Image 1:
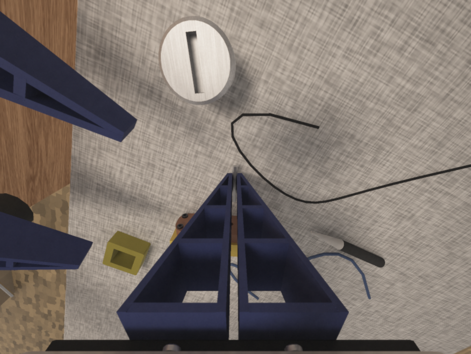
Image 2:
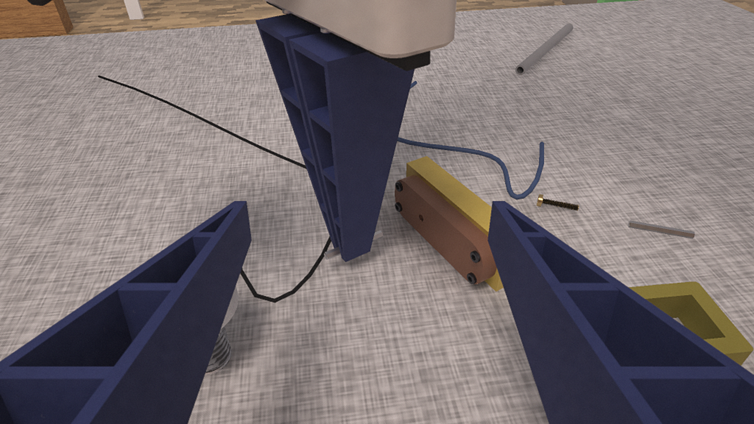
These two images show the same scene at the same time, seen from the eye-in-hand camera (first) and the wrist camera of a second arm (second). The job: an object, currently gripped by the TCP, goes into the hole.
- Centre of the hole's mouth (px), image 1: x=231, y=223
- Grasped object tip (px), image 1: x=233, y=201
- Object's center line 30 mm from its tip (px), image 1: x=234, y=170
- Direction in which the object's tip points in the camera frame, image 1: [-0.03, 0.89, 0.45]
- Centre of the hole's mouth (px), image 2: x=421, y=217
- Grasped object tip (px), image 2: x=381, y=233
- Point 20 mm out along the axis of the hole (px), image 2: x=390, y=230
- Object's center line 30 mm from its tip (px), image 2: x=332, y=253
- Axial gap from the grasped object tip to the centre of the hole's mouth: 24 mm
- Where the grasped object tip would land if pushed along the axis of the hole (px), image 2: x=419, y=218
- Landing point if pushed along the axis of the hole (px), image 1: x=233, y=222
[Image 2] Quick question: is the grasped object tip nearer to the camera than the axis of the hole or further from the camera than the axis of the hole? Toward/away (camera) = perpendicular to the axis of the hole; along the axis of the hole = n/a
Further
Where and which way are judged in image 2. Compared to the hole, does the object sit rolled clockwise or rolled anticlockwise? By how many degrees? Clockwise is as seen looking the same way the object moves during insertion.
Hard to tell from this view: somewhere between 28° clockwise and 32° anticlockwise. A closer look or another angle would help.
